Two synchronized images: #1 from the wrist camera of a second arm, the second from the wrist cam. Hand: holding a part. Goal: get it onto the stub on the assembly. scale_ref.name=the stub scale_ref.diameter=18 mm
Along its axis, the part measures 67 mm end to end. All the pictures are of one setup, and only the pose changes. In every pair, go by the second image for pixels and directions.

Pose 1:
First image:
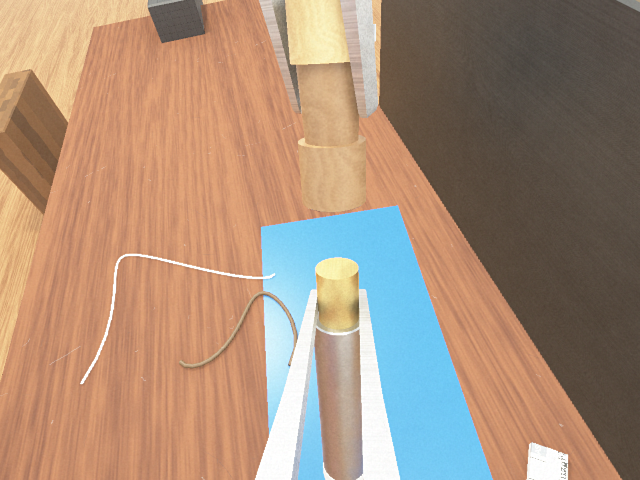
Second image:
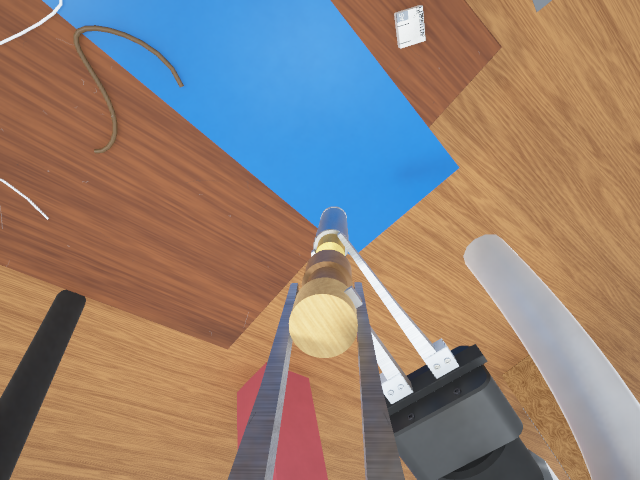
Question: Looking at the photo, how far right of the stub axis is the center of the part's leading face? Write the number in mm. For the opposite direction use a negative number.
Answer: 0.0
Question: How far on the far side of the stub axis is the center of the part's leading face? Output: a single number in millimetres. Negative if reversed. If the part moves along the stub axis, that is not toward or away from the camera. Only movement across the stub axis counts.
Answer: 0.0
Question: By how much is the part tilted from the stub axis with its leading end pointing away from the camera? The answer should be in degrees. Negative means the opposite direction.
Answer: 0.0

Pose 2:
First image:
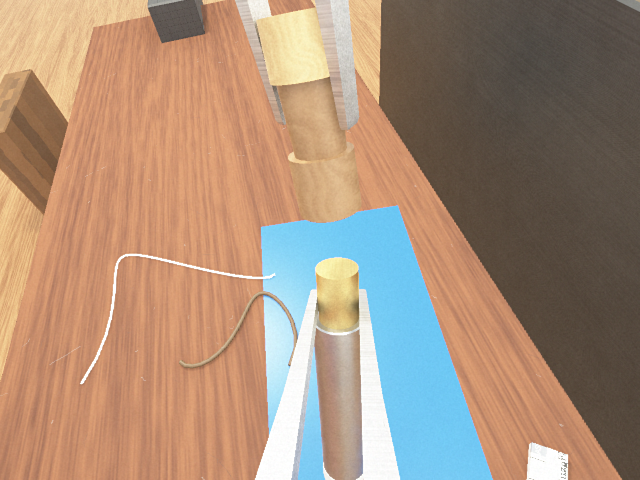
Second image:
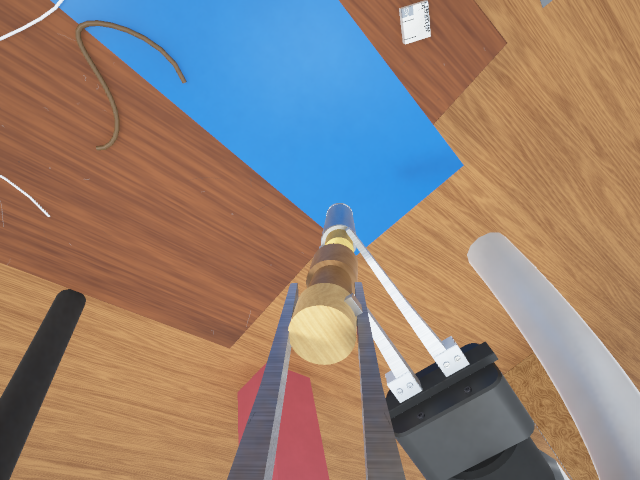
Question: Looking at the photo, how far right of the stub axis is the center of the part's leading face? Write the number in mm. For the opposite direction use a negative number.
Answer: -1.8
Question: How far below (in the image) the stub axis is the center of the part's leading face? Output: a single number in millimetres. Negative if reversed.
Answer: 0.0
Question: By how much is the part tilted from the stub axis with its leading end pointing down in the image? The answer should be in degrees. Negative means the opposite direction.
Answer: -6.6

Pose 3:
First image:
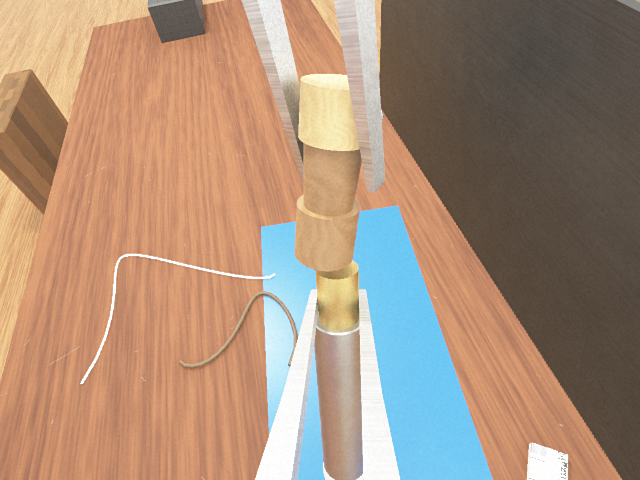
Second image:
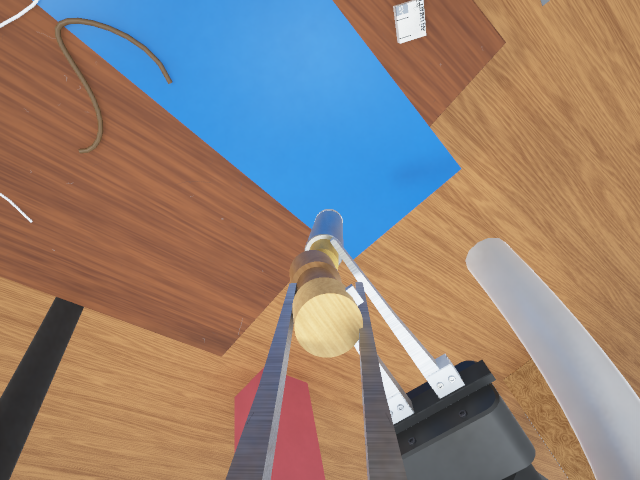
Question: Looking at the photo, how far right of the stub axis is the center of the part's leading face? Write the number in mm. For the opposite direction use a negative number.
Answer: -4.2
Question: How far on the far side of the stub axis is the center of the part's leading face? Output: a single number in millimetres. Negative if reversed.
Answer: 3.1

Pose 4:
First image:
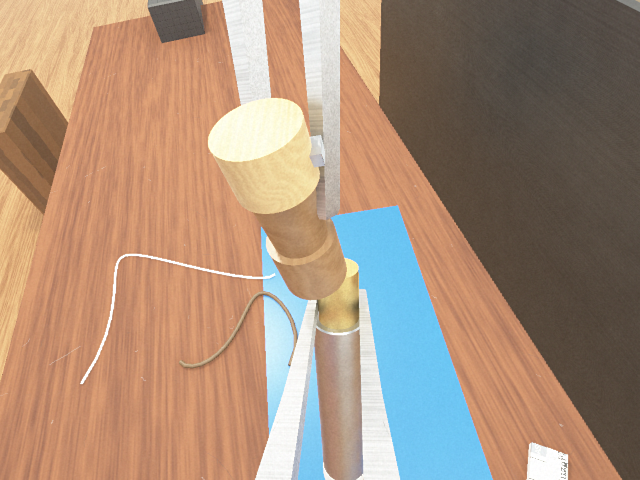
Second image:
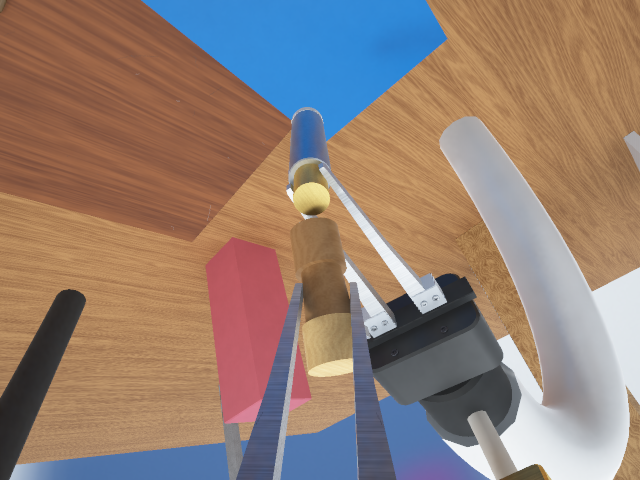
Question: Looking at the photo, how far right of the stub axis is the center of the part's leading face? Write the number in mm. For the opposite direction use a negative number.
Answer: 0.3
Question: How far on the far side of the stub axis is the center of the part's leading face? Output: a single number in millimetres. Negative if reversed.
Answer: 14.8
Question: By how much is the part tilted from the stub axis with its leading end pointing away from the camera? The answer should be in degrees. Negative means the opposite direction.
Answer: -26.2

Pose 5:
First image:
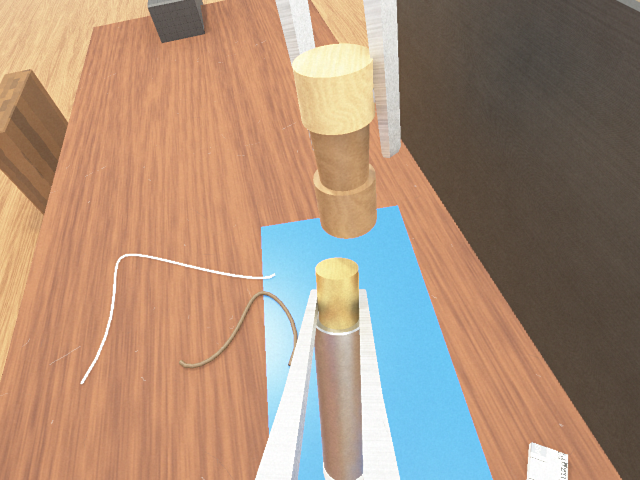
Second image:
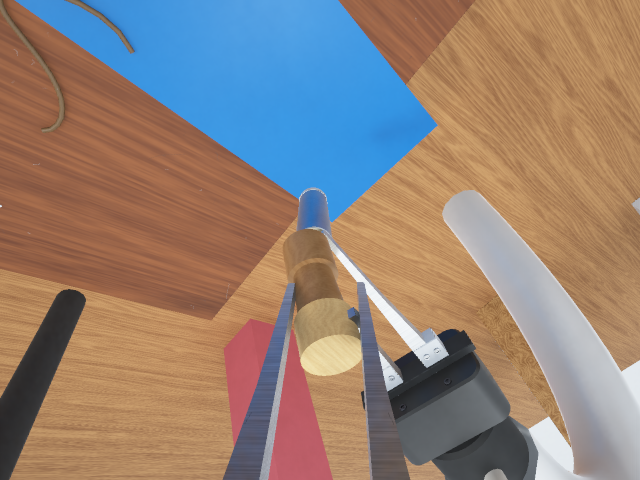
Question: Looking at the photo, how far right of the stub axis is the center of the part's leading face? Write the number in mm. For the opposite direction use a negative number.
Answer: -4.8
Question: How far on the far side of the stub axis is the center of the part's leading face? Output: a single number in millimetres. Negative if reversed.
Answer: -14.4
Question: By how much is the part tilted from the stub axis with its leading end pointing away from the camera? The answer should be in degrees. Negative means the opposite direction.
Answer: -17.4

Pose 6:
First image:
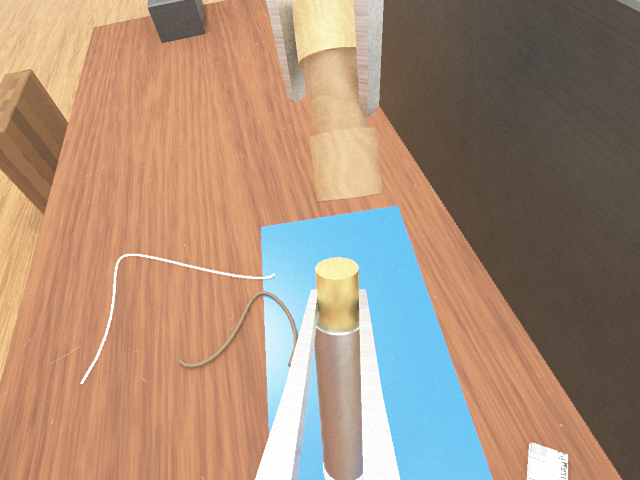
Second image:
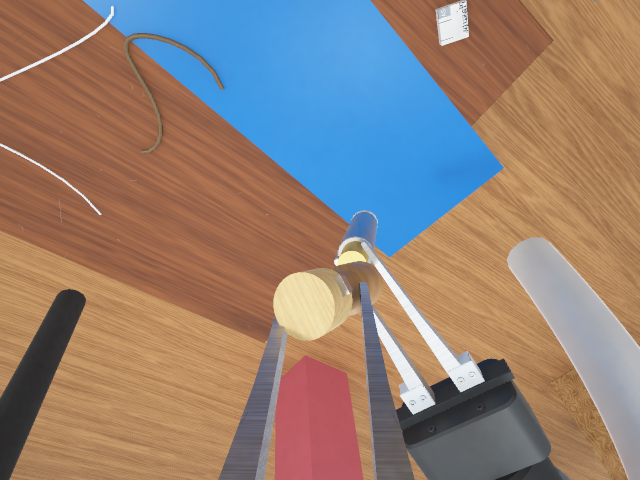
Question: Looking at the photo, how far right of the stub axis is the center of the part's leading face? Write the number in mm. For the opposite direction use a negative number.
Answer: 7.1
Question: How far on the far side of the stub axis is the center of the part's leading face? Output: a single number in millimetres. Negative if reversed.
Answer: -1.6
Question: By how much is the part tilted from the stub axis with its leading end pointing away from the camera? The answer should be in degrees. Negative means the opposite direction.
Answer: 8.5
